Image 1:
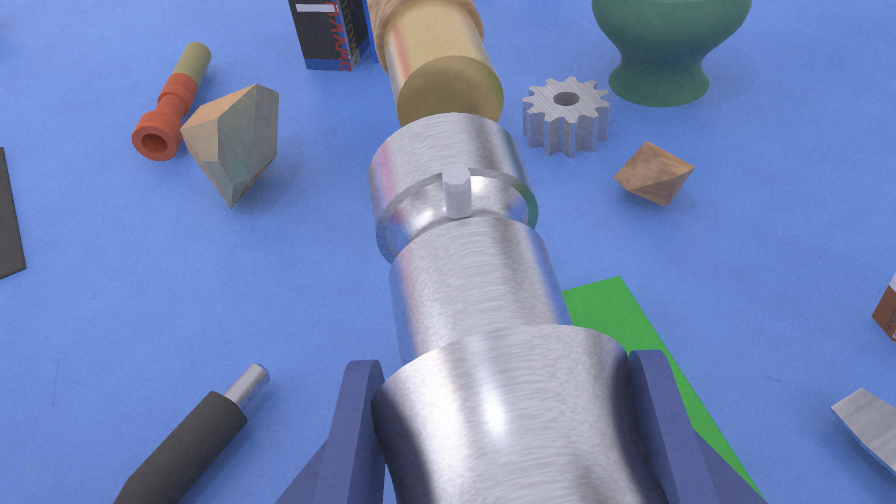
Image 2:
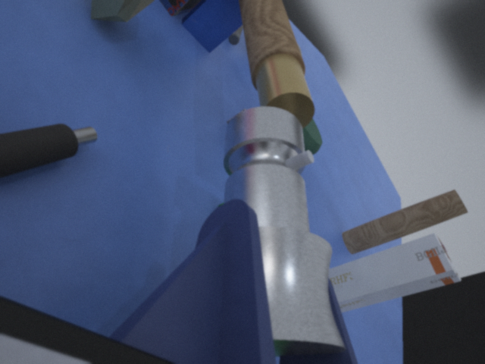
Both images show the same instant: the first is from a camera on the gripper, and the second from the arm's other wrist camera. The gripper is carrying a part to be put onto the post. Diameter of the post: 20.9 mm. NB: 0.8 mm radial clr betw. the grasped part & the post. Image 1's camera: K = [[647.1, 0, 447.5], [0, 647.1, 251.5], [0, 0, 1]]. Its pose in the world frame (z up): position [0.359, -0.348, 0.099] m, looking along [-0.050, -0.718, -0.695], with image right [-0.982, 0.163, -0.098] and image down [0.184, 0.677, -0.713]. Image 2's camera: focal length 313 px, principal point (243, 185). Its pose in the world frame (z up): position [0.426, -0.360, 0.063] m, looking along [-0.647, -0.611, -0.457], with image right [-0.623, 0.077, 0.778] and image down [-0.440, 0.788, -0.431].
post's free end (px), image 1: (450, 106)
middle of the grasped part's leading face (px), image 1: (444, 173)
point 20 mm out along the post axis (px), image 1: (470, 166)
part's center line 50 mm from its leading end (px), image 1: (501, 405)
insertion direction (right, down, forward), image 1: [-0.16, -0.68, 0.72]
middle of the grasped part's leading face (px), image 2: (263, 134)
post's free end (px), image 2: (288, 114)
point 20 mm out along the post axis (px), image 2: (297, 151)
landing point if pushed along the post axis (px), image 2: (261, 123)
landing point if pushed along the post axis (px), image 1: (439, 154)

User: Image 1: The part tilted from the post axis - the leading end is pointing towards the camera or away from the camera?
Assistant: towards

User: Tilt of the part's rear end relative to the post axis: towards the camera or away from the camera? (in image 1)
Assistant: away

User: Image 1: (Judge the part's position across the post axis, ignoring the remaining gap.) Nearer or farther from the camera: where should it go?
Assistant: nearer

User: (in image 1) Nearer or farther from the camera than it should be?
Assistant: farther

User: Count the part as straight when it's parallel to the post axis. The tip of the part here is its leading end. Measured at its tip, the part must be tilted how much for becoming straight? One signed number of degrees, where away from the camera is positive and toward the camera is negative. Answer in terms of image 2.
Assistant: +3°
